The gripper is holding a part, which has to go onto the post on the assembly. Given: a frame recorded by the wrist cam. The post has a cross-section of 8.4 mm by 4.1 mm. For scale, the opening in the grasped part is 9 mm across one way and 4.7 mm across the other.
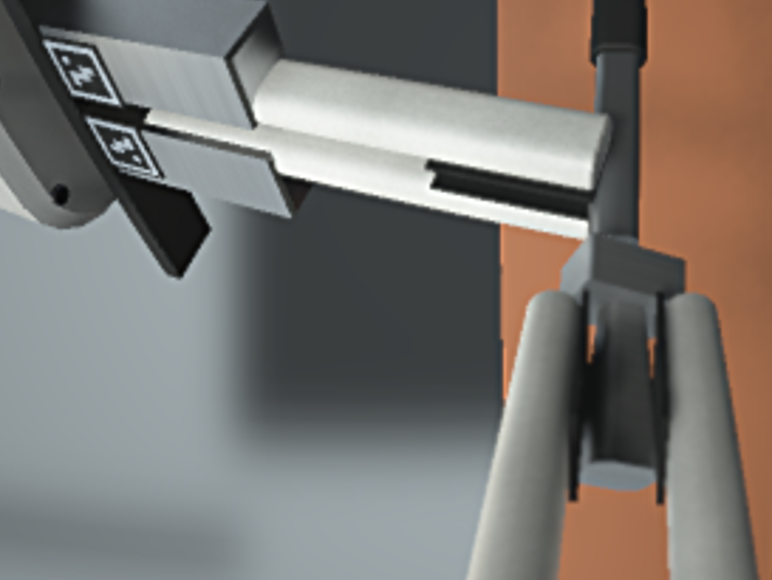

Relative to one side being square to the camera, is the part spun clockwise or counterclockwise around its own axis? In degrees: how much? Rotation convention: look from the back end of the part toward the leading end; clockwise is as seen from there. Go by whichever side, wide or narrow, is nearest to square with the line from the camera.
clockwise, 25.5 deg
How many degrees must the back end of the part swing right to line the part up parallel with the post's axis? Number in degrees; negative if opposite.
0.0
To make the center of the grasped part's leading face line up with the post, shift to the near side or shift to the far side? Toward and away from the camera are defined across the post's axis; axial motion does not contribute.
far side
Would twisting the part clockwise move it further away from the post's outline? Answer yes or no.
Yes
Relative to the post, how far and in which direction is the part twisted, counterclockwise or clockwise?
It's twisted 25.5° clockwise.
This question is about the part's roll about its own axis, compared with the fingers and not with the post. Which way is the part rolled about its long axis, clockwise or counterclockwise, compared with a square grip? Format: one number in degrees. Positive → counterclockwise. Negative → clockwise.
-25.5
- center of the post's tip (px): (613, 243)
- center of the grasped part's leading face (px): (622, 264)
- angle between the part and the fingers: 28.4 deg
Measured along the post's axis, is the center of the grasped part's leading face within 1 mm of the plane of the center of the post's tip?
no
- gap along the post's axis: 5 mm
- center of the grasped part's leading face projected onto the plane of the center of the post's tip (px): (623, 238)
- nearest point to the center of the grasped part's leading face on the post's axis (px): (612, 268)
